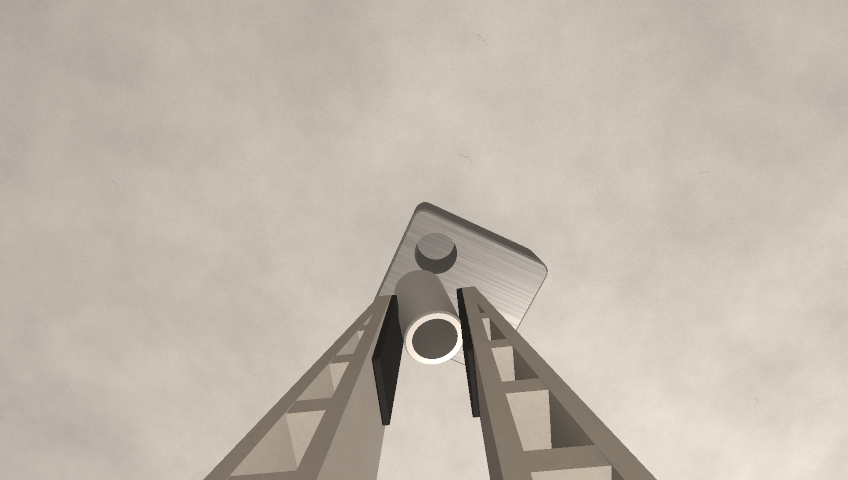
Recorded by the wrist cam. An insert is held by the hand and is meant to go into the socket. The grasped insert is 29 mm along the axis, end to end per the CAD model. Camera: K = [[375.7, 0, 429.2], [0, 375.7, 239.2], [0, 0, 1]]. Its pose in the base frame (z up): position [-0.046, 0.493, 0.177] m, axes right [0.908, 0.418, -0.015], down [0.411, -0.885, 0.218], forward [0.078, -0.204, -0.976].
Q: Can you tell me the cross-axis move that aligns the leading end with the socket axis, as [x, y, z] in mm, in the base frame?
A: [2.4, 9.1, 0.0]
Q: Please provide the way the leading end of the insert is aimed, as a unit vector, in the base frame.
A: [-0.23, 0.01, -0.97]
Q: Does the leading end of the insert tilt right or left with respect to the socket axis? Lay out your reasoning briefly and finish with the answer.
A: Leading end at (418, 292)
20 mm back along its center line: (429, 322)
If it were straight, that would be at (415, 316)
The difference has a component of 13.6 px right
At about 3.32 px/mm, that's 13.6 / 3.32 = 4.1 mm
Its back end leans asin(4.1 / 20) = 12° that way, so its leading end points left
=> left
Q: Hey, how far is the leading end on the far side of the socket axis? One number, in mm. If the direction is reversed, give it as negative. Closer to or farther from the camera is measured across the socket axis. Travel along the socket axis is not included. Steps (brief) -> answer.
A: Leading end at (418, 292), socket at (435, 253)
Gap along the axis ≈ 26.9 mm
Pushed straight in, it lands at (421, 270)
Its miss has a component of 17.4 px to the far side
Scale that way ≈ 2.29 px/mm
Offset = 17.4 / 2.29 = 7.6 mm
=> 7.6
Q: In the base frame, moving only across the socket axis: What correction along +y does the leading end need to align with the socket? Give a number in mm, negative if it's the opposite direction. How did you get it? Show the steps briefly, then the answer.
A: Move right ≈ 5.5 mm, along [0.93, 0.36, 0.00]
Move to the far side ≈ -7.6 mm, along [0.36, -0.93, 0.00]
y: 5.5 × 0.36 + -7.6 × -0.93 = 9.0 mm
=> 9.0
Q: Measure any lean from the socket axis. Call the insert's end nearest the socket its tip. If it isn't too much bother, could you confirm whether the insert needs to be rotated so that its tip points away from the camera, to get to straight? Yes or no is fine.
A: Yes
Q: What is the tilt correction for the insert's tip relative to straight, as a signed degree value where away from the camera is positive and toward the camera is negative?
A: +6°
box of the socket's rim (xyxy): [414, 232, 457, 273]
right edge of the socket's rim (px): (457, 255)
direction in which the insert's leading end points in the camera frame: [-0.18, -0.32, 0.93]
